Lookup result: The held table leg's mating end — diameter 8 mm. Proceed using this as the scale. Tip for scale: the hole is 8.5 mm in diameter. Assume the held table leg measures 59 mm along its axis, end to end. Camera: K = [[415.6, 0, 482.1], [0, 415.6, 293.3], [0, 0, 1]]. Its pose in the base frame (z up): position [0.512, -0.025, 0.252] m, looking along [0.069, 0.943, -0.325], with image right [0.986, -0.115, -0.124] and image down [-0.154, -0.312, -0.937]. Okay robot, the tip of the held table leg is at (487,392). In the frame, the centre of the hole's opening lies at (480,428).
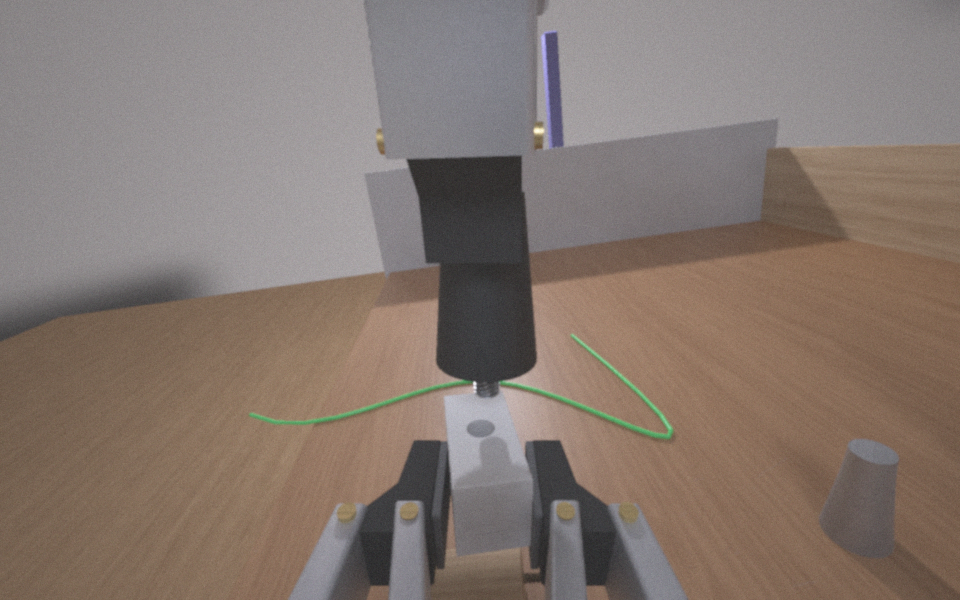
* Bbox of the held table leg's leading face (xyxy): [474, 385, 499, 399]
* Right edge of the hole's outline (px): (495,427)
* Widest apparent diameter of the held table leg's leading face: 25 px
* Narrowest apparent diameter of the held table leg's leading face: 13 px
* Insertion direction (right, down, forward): [0.03, 0.95, 0.32]
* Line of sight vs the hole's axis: 53 deg
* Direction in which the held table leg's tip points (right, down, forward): [0.02, 0.95, 0.30]
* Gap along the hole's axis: 7.7 mm
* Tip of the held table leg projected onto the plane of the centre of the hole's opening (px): (487,414)
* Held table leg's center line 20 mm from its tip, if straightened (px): (485,332)
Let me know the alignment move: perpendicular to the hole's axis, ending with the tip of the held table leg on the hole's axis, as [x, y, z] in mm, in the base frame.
[-2.9, -6.7, 0.3]
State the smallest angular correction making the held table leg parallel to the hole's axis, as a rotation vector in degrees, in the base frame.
[1, -1, 0]
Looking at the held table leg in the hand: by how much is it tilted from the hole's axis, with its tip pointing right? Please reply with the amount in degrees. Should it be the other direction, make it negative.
0
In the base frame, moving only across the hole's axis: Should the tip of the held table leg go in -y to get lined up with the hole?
Yes
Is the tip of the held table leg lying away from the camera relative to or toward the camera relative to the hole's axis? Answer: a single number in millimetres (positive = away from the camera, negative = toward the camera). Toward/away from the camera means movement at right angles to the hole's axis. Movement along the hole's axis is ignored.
6.9
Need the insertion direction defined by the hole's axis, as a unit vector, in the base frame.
[-0.10, 0.00, -1.00]
